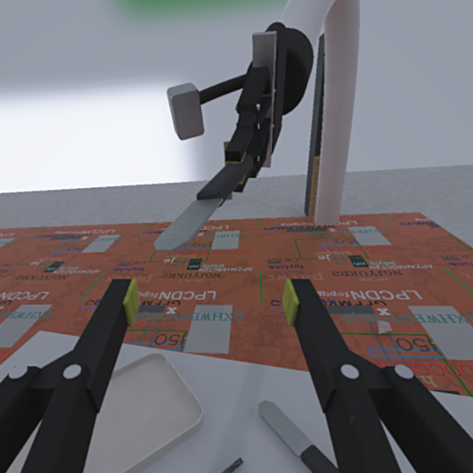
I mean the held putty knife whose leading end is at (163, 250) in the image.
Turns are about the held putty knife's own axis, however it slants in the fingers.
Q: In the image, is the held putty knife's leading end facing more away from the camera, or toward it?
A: toward
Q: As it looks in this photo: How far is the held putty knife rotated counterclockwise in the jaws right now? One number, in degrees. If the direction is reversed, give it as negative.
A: 12
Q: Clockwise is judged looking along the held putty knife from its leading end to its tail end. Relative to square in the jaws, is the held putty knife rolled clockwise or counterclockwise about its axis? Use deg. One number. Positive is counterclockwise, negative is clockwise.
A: 12
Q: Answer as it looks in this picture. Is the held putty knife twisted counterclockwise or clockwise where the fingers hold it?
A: counterclockwise
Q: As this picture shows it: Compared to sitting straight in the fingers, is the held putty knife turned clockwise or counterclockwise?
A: counterclockwise
